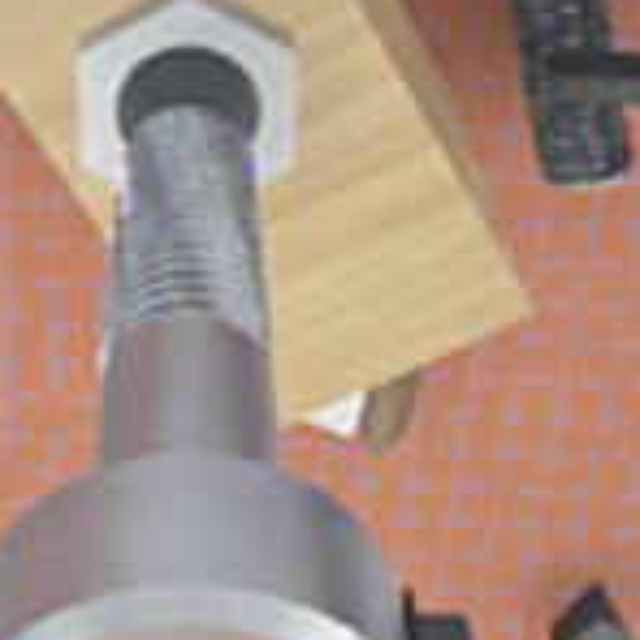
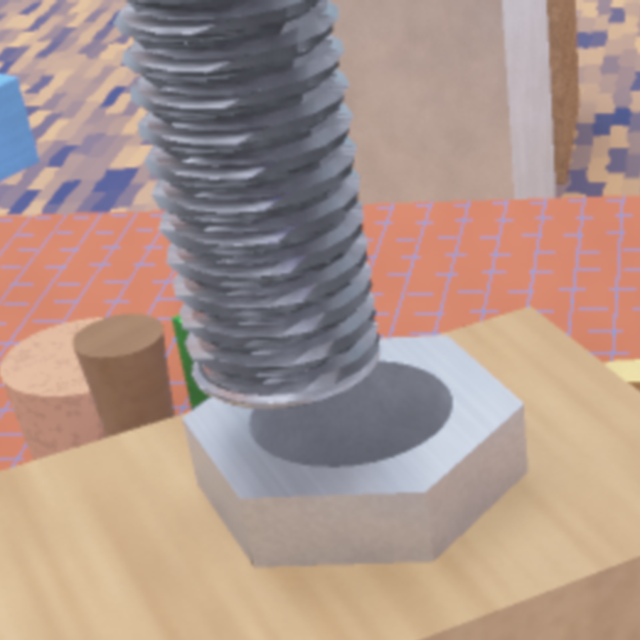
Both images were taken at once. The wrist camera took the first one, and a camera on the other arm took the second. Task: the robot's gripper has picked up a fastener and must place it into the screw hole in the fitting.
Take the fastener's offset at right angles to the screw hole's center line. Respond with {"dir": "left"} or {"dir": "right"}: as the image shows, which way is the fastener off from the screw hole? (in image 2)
{"dir": "left"}
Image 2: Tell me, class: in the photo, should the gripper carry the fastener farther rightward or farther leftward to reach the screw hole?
It should carry it farther rightward.
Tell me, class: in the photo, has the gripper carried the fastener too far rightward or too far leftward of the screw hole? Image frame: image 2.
It has carried it too far leftward.
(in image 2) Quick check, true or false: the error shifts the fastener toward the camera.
False
